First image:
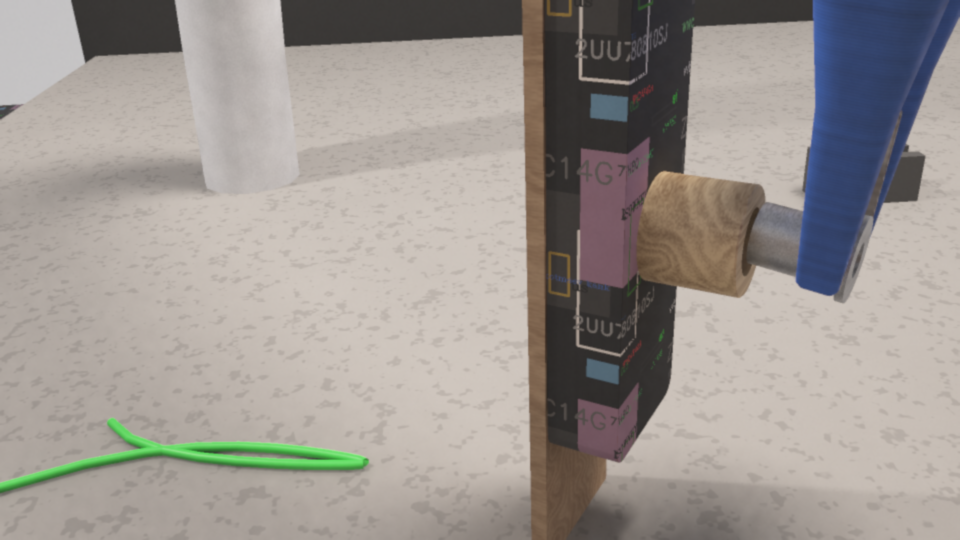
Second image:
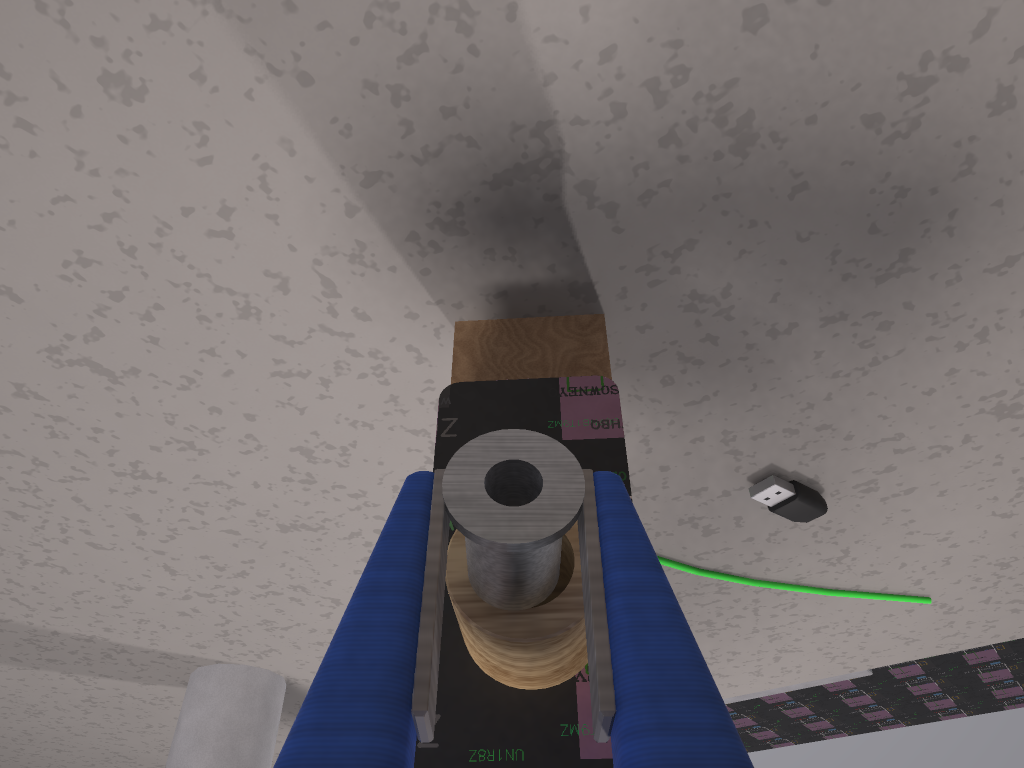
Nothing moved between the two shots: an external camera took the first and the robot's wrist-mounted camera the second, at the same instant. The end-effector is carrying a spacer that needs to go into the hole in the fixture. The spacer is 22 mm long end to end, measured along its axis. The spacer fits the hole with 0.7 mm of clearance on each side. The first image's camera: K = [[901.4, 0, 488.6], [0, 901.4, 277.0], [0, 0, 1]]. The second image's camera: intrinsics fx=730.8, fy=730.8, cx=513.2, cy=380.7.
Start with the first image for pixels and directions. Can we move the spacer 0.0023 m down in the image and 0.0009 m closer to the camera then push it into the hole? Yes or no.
No. Swing the spacer's tail end 7 degrees up in the image, pivoting on its tip. Then make that move, and slide it straight in.
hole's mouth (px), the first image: (751, 241)
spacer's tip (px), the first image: (758, 232)
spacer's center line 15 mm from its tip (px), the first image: (824, 251)
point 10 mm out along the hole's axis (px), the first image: (795, 249)
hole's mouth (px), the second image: (524, 560)
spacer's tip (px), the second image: (513, 568)
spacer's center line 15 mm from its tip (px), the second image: (513, 513)
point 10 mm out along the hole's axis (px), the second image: (521, 530)
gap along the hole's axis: 0.0010 m
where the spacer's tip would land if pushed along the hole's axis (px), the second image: (514, 571)
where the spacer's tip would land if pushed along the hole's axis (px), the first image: (753, 232)

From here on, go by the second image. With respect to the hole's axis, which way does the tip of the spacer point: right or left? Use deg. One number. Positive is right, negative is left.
-5

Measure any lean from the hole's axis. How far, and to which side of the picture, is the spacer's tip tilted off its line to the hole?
5° to the left
